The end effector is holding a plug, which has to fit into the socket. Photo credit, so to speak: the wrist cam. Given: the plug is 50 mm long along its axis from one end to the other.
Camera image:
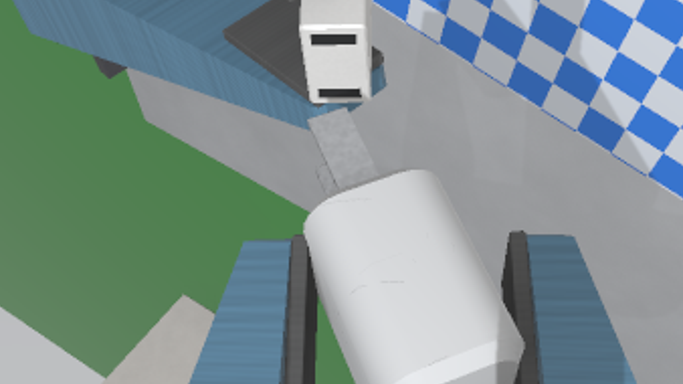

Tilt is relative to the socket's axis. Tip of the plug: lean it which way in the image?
Right
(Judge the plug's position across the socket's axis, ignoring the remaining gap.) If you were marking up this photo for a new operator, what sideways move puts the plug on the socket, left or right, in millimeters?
Right, 0.8 mm
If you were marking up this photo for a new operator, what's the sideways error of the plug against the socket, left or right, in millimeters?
Left, 0.8 mm
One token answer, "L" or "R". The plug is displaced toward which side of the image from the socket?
L
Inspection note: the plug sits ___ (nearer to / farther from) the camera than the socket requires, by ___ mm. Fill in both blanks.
Farther from, 4.6 mm
